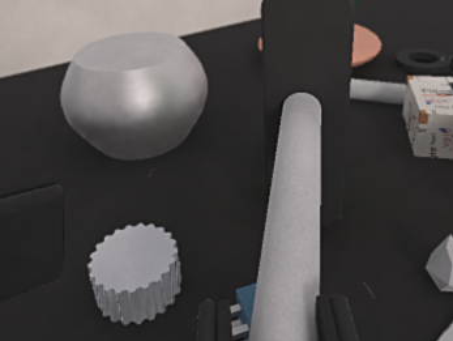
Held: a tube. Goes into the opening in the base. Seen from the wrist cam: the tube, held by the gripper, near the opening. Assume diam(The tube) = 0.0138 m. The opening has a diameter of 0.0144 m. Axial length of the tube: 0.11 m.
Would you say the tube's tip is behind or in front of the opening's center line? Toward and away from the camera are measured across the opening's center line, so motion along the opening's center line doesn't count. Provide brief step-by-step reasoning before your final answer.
Tip at (301, 108), opening at (299, 110)
Gap along the axis ≈ 1.4 mm
Pushed straight in, it lands at (302, 107)
Its miss has a component of 4.1 px toward the viewer
Scale that way ≈ 2.35 px/mm
Offset = 4.1 / 2.35 = 1.7 mm
=> In front
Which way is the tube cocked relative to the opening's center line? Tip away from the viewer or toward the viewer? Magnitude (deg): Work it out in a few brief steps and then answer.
Tip at (301, 108)
50 mm back along its center line: (294, 207)
If it were straight, that would be at (290, 199)
The difference has a component of 8.1 px away from the viewer
At about 2.9 px/mm, that's 8.1 / 2.9 = 2.8 mm
Its tail end leans asin(2.8 / 50) = 3° that way, so its tip points toward the viewer
=> Toward, 3 degrees
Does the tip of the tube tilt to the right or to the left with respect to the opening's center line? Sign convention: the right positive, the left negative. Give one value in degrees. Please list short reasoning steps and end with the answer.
Tip at (301, 108)
50 mm back along its center line: (294, 207)
If it were straight, that would be at (290, 199)
The difference has a component of 4.5 px to the right
At about 3.78 px/mm, that's 4.5 / 3.78 = 1.2 mm
Its tail end leans asin(1.2 / 50) = 1° that way, so its tip points to the left
=> -1
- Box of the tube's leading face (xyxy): [283, 92, 320, 124]
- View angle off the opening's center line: 29 degrees
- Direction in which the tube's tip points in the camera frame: [0.18, -0.48, 0.86]
